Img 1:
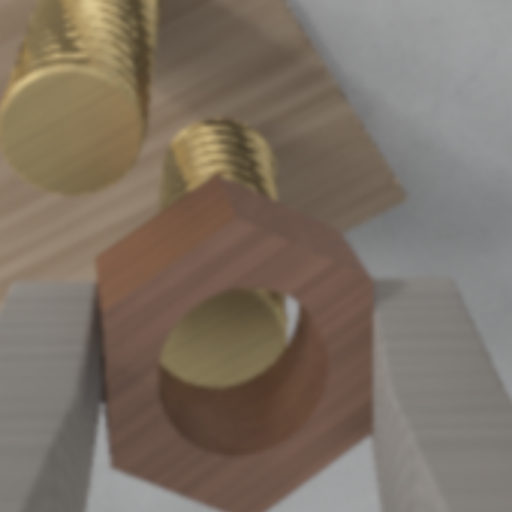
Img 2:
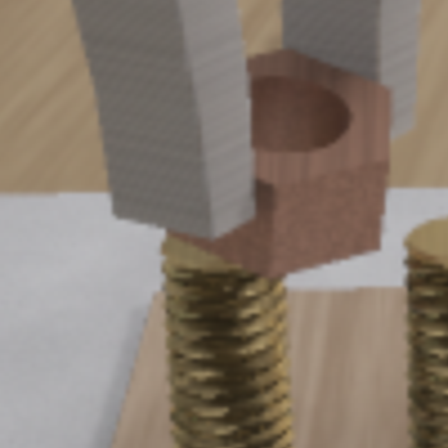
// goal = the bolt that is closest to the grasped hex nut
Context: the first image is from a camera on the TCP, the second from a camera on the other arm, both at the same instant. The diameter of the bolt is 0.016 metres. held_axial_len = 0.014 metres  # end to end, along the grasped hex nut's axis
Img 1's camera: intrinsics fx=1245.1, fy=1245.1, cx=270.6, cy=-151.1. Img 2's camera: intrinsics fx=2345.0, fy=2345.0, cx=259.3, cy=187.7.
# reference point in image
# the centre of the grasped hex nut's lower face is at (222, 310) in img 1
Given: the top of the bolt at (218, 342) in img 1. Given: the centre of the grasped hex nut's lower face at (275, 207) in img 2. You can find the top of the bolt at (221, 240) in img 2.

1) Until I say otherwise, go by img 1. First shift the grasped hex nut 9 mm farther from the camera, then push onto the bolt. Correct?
Not yet. Tilt the grasped hex nut's back end 9° left and 13° farther from the camera, pivoting on its leading end. Then make that move, and push it straight on.
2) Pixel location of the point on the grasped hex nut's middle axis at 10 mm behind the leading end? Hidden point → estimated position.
(237, 354)
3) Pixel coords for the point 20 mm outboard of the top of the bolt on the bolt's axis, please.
(218, 480)
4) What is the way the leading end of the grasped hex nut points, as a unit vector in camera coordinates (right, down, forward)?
[-0.19, -0.06, 0.98]
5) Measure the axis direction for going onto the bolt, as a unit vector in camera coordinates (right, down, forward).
[-0.04, -0.29, 0.96]
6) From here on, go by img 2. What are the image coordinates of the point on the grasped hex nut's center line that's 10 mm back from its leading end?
(280, 139)
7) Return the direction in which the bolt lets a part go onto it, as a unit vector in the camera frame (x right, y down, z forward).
[0.05, 0.93, 0.36]
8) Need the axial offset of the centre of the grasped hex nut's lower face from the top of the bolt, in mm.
6 mm
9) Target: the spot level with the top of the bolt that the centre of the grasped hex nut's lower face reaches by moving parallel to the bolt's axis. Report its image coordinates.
(277, 253)
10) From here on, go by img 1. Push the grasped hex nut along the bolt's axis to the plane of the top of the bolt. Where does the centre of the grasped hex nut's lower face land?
(222, 274)
